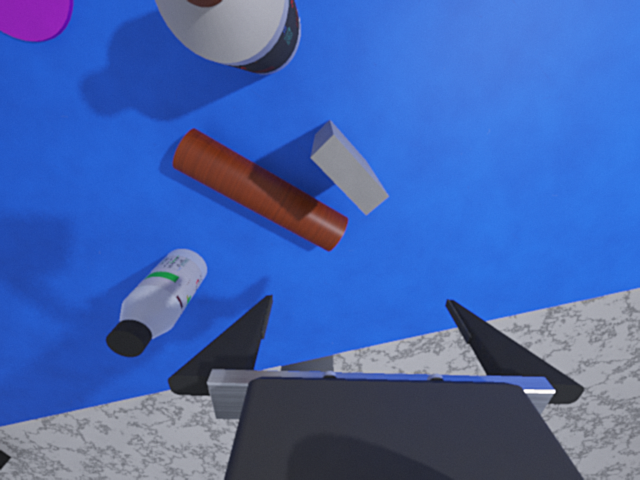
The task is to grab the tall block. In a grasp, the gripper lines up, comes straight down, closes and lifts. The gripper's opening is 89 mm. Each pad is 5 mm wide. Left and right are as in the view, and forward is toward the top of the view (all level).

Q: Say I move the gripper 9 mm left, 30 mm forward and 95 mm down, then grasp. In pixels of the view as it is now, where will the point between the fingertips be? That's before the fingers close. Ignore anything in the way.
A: [336, 188]

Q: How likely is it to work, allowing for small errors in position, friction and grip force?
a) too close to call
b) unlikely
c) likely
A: b

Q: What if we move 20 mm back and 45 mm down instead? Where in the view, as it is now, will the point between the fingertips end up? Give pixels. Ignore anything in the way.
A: [350, 281]

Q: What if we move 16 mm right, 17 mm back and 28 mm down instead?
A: [377, 292]

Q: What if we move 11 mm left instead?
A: [338, 299]

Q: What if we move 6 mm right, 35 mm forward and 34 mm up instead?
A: [394, 283]
